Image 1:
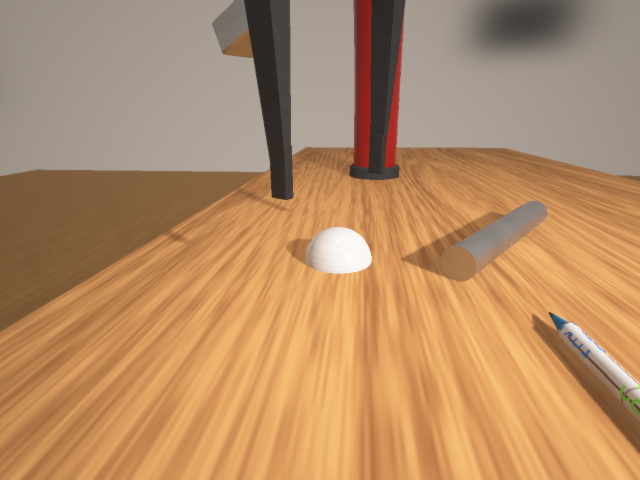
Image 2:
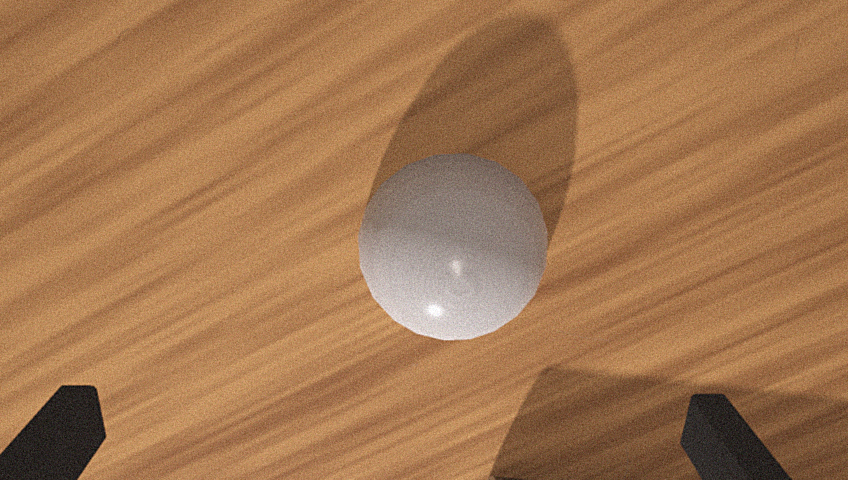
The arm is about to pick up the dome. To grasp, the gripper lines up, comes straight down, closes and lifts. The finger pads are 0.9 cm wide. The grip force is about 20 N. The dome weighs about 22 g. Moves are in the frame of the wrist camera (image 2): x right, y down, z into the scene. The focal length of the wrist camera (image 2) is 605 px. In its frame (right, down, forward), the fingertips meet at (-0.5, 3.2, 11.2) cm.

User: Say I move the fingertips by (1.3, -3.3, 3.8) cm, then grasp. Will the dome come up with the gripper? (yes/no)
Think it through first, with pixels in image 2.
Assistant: Open fingertips: (237, 232) and (670, 242)
Their height above the table: 1.7 cm
Way in: clear.
The fingers overlap it by 0.9 cm from their tips.
They meet a corner or a slope.
That's too steep for friction to hold.
Answer: no

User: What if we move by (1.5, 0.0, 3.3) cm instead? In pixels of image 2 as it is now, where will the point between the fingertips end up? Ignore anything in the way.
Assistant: (467, 374)

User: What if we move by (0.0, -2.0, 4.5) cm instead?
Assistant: (405, 289)

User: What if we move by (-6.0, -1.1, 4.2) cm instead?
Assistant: (170, 322)

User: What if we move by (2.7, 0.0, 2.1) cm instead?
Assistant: (526, 387)

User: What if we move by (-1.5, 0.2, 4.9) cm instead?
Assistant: (349, 368)
